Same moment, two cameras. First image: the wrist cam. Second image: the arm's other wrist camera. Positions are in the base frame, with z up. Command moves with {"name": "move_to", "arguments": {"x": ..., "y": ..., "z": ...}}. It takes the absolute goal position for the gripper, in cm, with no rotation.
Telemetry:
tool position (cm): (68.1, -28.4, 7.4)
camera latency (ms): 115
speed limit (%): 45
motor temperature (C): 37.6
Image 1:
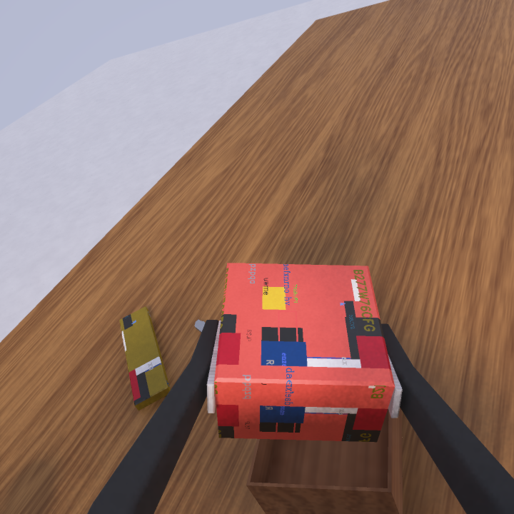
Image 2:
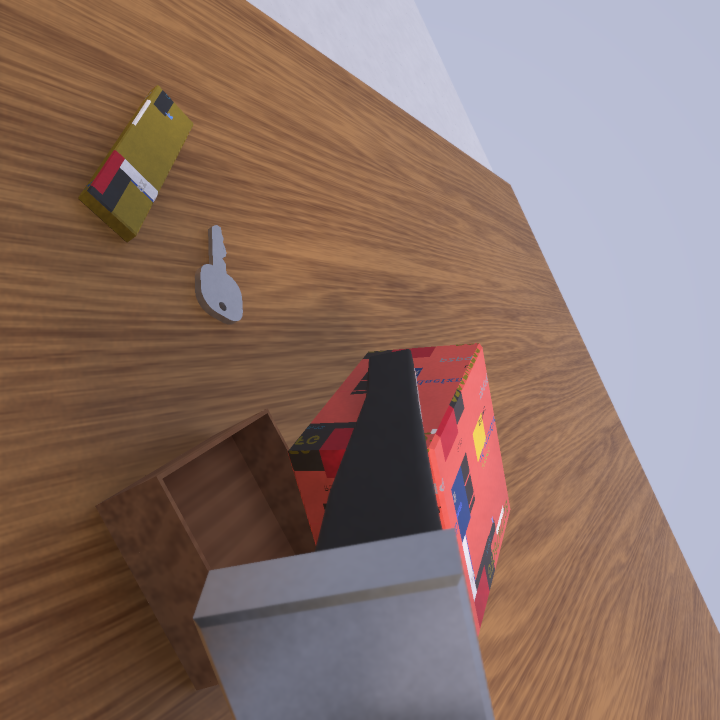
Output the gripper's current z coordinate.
7.4 cm
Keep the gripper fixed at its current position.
{"name": "move_to", "arguments": {"x": 68.1, "y": -28.4, "z": 7.4}}
